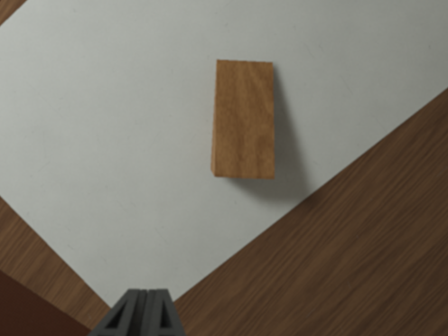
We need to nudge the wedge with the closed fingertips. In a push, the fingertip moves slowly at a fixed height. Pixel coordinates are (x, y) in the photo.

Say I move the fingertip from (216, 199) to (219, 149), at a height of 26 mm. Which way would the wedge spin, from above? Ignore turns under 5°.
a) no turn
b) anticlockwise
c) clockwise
c
